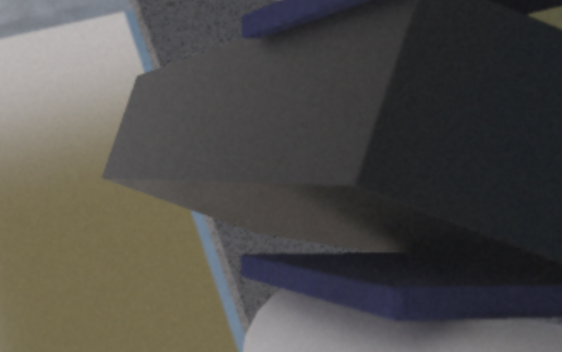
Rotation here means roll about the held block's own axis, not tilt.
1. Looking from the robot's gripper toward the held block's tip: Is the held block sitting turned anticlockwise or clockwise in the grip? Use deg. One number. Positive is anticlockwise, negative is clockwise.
-19.4
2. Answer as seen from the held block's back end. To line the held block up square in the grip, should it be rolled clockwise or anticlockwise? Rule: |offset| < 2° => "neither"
anticlockwise
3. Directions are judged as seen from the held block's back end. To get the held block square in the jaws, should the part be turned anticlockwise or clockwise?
anticlockwise
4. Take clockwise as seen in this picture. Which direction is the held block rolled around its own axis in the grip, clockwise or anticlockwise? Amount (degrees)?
19.4° clockwise
